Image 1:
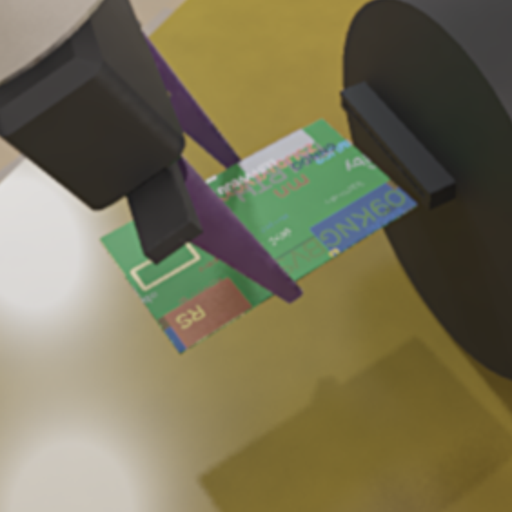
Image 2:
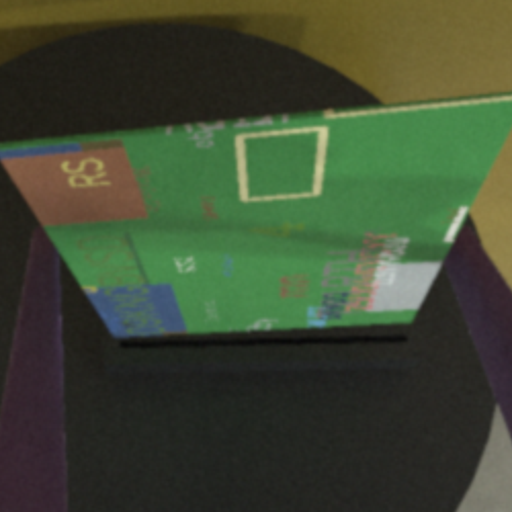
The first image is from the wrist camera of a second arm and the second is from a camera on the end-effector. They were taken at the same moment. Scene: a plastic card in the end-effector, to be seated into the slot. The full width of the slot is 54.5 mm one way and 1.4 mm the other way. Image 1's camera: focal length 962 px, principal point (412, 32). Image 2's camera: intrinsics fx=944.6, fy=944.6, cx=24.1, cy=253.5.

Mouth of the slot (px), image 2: (260, 341)
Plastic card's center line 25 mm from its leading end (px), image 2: (254, 289)
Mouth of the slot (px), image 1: (382, 147)
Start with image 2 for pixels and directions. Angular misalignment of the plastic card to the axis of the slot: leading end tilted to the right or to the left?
Right
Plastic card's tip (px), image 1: (367, 159)
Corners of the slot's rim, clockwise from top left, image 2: (123, 341), (402, 335), (403, 342), (124, 348)
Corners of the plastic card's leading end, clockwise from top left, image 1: (324, 119), (414, 201), (414, 203), (324, 121)
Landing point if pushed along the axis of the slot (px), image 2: (253, 335)
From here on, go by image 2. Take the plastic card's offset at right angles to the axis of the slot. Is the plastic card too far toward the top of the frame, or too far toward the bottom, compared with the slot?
Too far toward the top
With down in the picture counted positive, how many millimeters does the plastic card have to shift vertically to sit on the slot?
1 mm
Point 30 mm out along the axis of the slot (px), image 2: (282, 304)
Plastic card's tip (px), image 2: (257, 327)
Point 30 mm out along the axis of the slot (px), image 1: (303, 180)
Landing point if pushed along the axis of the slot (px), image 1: (384, 152)
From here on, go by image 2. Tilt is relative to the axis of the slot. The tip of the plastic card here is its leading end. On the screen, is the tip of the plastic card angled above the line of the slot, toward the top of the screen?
No
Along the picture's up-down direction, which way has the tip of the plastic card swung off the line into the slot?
Downward
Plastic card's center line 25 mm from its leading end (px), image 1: (306, 194)
